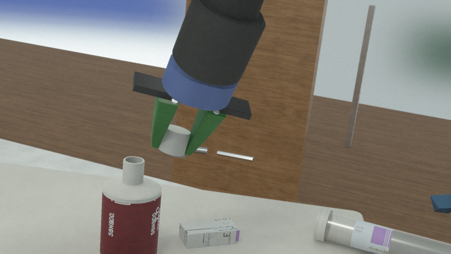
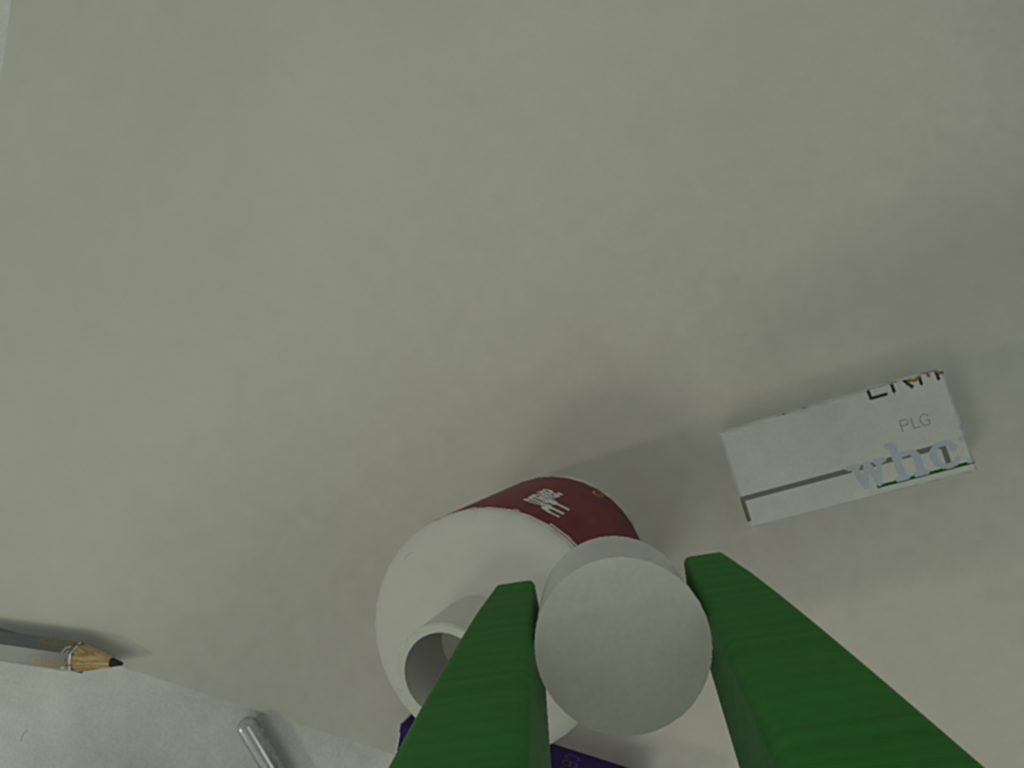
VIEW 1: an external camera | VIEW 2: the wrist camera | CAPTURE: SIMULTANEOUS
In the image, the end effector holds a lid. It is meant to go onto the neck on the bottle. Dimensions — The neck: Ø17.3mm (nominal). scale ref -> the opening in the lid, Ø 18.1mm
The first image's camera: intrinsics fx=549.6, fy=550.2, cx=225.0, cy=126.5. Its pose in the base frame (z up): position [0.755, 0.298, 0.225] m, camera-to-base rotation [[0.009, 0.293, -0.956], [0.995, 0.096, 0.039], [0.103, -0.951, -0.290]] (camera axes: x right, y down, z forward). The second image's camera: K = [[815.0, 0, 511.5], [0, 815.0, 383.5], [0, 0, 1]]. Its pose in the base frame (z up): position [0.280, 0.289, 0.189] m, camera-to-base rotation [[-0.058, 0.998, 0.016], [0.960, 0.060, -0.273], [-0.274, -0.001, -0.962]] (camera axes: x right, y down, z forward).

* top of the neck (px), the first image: (134, 159)
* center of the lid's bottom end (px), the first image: (171, 151)
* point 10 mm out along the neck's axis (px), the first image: (134, 148)
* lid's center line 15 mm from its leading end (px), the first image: (176, 134)
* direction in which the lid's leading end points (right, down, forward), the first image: [-0.30, 0.93, 0.22]
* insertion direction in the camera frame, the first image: [-0.10, 0.95, 0.29]
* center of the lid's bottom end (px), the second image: (614, 610)
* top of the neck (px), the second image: (443, 674)
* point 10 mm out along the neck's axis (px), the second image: (420, 696)
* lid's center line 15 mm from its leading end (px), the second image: (620, 636)
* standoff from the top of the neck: 5 mm
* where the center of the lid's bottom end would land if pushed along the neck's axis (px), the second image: (619, 602)
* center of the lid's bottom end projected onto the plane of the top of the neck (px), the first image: (170, 156)
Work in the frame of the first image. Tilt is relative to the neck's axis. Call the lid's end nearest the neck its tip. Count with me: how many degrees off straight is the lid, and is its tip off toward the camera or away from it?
2 degrees, toward the camera.
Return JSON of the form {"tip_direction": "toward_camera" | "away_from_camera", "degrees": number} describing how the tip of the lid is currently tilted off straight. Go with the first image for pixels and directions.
{"tip_direction": "toward_camera", "degrees": 2}
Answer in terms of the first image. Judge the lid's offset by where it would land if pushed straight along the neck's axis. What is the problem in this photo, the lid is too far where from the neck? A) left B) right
B
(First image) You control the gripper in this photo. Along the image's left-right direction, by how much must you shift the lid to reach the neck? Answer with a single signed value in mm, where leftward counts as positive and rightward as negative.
+30 mm
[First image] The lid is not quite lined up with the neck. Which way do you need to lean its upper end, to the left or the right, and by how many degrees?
To the left, 12°
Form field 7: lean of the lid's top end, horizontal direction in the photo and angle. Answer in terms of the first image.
Right, 12°
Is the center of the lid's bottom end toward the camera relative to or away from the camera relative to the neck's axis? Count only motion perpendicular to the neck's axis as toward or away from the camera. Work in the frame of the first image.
away
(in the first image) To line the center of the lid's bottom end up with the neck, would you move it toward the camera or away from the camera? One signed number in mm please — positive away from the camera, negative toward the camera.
-13
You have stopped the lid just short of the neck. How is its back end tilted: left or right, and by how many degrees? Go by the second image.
Right, 12°
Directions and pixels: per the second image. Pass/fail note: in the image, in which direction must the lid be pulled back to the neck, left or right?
Left
